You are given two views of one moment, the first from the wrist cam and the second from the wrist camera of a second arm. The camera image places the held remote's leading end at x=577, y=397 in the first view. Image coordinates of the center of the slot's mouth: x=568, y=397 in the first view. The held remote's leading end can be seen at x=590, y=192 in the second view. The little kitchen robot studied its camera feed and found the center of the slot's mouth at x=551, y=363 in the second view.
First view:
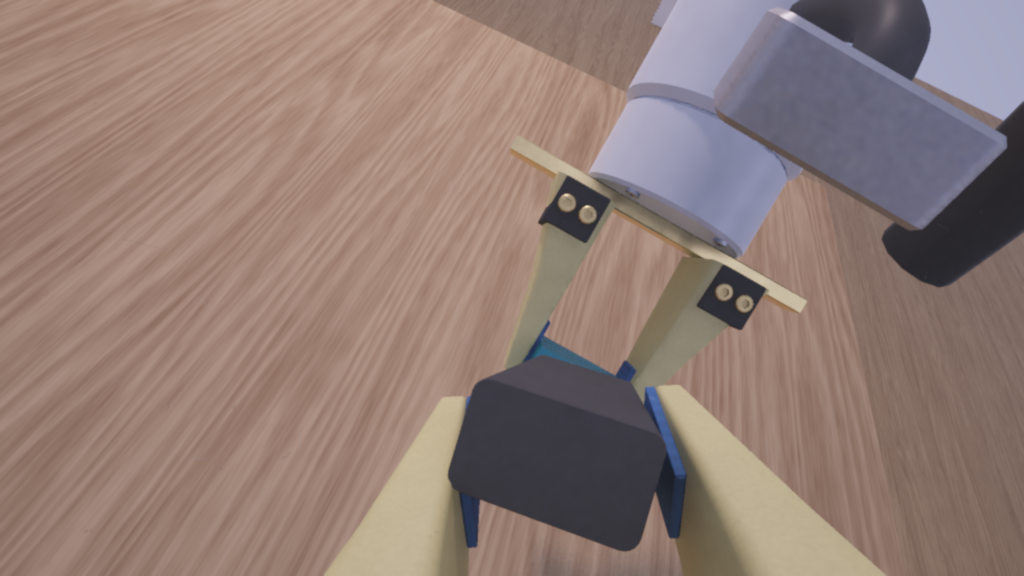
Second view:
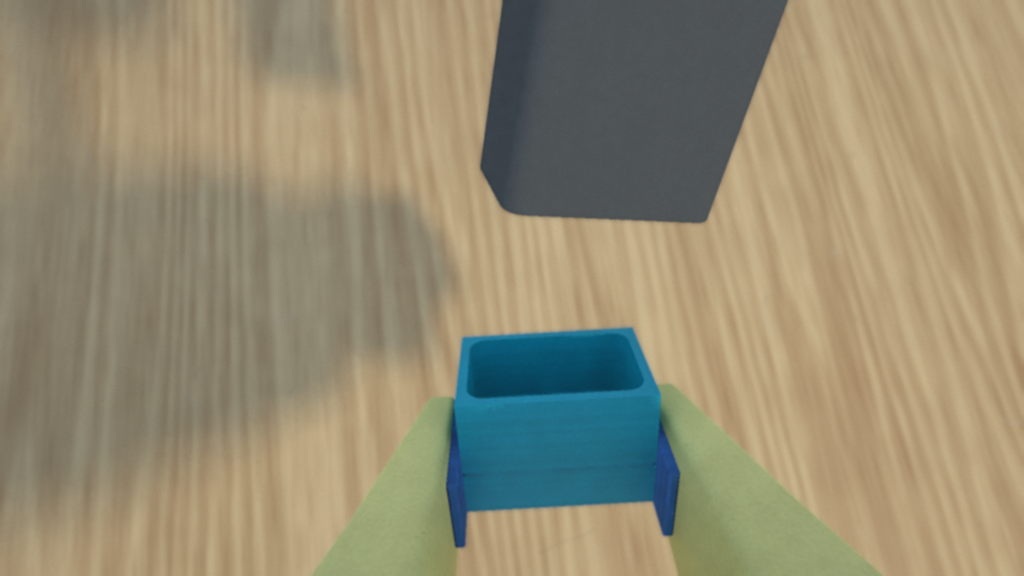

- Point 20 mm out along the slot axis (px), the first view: x=573, y=416
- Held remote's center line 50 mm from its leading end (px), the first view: x=566, y=426
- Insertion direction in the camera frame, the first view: [0.02, -0.11, 0.99]
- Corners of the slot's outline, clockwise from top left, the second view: x=470, y=341, x=625, y=331, x=648, y=389, x=465, y=399
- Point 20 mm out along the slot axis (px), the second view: x=549, y=264
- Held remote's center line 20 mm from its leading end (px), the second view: x=627, y=43
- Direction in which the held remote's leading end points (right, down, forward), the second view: [-0.16, 0.84, 0.51]
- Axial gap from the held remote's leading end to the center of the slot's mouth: 35 mm
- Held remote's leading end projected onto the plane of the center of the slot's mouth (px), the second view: x=589, y=391
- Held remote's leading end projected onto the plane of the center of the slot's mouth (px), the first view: x=567, y=367
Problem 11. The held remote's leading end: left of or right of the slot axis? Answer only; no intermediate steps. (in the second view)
Right
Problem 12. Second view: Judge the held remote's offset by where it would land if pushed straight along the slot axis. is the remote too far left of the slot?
no
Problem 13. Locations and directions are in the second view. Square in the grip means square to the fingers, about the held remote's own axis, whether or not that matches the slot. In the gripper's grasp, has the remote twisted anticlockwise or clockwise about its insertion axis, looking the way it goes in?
Clockwise
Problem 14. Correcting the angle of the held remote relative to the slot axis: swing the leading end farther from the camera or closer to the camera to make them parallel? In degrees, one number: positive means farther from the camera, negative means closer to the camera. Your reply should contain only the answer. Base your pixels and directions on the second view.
-4
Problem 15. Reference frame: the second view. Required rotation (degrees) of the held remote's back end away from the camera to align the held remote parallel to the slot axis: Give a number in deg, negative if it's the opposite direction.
4
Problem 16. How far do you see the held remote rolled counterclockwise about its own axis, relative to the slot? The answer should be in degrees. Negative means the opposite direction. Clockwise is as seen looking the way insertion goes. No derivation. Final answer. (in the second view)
13
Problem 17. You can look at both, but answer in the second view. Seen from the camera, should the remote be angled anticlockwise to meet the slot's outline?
No
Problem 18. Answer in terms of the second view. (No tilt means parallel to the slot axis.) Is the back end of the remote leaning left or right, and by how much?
Right, 13°
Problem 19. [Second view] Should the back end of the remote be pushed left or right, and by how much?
Left, 13°
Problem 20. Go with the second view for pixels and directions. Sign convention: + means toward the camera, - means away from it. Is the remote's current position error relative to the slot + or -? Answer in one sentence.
The error is +.
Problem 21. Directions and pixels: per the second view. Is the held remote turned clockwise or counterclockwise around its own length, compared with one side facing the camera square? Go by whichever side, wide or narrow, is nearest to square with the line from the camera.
Counterclockwise
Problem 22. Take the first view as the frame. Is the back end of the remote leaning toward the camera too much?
Yes
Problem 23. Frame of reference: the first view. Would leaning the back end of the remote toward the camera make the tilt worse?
Yes
